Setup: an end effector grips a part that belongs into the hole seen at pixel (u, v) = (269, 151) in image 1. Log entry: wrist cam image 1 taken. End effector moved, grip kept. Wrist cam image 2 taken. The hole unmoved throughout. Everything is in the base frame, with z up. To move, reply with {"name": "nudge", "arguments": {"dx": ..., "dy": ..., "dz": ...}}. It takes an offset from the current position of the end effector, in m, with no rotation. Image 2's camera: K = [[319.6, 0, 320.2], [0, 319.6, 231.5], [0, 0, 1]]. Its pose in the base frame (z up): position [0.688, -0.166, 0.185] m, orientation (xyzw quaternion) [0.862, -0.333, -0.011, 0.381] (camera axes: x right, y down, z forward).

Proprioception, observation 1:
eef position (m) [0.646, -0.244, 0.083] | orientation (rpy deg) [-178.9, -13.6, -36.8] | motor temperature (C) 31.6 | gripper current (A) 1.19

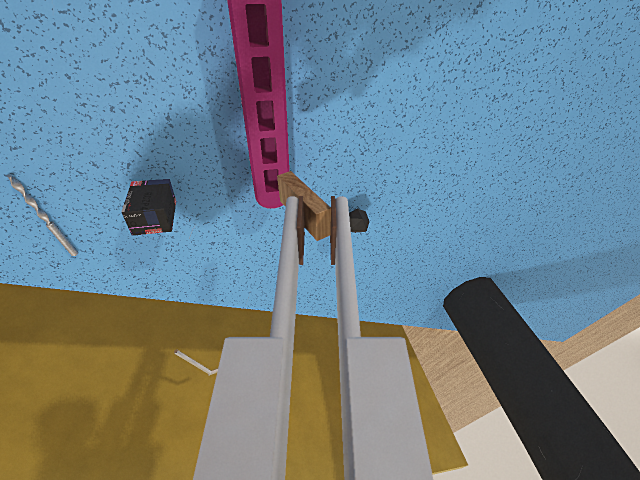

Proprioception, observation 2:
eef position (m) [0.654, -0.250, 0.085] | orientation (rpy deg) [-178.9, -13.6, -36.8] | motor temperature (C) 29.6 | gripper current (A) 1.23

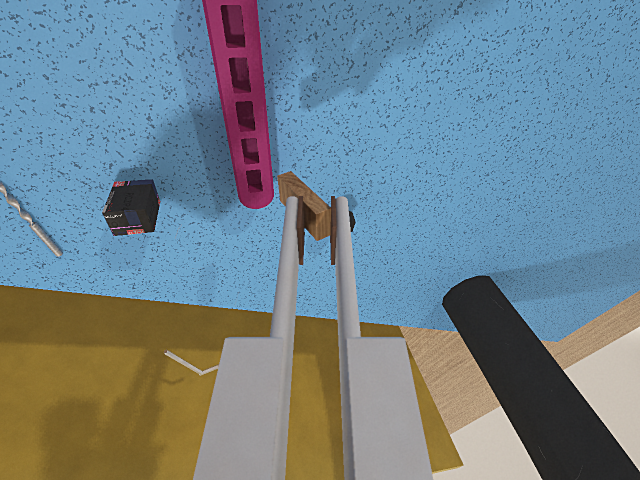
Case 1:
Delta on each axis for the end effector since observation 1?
[0.008, -0.006, 0.002]

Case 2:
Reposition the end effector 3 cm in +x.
{"name": "nudge", "arguments": {"dx": 0.030, "dy": 0.000, "dz": 0.000}}
